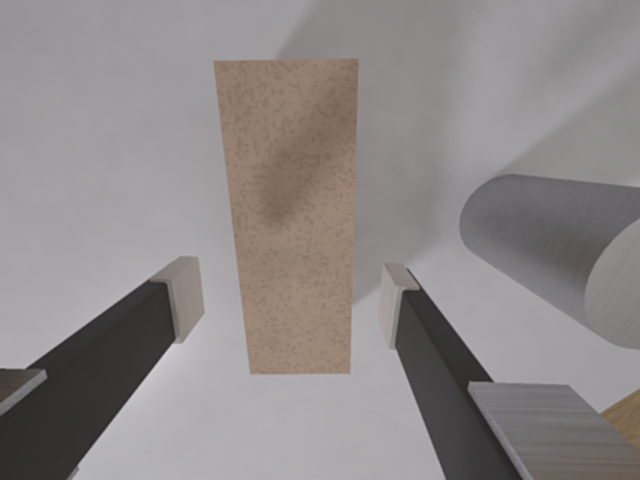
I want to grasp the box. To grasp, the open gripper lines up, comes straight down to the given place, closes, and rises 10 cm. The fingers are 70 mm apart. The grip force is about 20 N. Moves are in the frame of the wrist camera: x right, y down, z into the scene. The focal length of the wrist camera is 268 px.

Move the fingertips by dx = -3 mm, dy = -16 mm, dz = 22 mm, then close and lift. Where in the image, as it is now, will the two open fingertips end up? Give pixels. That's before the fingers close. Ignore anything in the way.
(216, 245) and (363, 249)

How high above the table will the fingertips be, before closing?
61 mm

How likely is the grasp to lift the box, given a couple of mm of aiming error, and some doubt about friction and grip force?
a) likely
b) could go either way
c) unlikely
b
